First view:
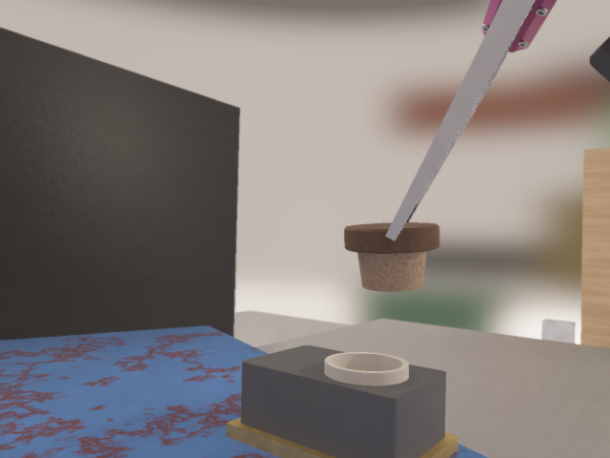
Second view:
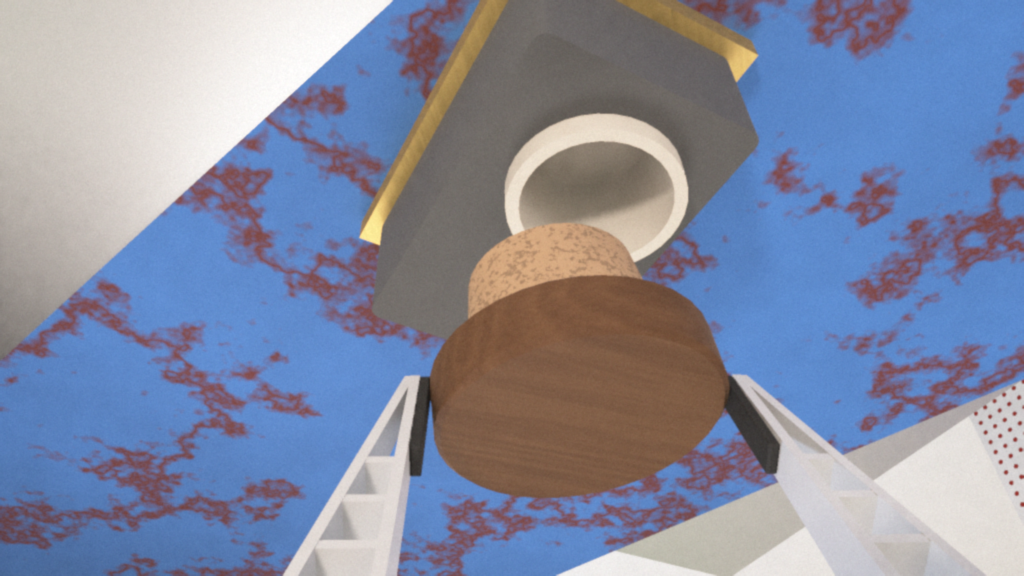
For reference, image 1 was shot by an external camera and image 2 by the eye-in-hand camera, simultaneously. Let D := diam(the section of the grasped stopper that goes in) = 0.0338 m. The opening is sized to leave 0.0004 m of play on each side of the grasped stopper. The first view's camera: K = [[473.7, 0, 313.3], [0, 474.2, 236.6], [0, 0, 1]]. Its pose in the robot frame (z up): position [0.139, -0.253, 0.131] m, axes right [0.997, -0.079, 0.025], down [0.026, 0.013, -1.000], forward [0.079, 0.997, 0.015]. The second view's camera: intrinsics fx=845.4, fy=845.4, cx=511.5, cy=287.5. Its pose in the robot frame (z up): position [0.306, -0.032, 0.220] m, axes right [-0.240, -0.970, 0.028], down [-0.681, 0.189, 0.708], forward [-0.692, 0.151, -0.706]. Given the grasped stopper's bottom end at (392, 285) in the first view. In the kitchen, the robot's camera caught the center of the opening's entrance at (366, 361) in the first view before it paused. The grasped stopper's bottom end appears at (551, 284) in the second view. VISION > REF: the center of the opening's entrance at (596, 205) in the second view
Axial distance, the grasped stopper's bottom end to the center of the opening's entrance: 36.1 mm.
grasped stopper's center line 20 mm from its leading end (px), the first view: (391, 246)
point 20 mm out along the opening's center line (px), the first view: (367, 320)
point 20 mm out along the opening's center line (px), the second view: (606, 267)
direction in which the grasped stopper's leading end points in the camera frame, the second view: [-0.14, -0.73, 0.67]
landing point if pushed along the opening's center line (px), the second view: (541, 164)
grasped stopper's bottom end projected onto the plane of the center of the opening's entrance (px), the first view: (390, 357)
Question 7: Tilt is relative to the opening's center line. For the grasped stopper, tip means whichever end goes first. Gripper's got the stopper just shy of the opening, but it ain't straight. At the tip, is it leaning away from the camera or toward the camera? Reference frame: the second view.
Toward
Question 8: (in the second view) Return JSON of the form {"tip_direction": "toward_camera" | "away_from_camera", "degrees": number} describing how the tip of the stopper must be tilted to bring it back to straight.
{"tip_direction": "away_from_camera", "degrees": 3.5}
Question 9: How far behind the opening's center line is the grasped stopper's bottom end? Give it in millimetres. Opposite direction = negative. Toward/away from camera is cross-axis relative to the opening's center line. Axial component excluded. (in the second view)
-13.3
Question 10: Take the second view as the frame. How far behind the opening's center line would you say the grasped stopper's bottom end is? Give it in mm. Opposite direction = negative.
-13.3
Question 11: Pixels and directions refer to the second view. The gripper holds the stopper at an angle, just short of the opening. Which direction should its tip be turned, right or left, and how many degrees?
Right, 5.8 degrees
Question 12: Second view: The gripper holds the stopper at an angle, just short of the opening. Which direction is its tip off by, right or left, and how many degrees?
Left, 5.8 degrees
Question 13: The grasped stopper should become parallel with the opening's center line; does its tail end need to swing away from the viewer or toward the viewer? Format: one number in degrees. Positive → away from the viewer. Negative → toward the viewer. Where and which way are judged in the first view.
+6.2
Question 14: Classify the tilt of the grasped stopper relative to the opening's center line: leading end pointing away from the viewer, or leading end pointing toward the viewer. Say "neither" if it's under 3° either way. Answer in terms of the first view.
away
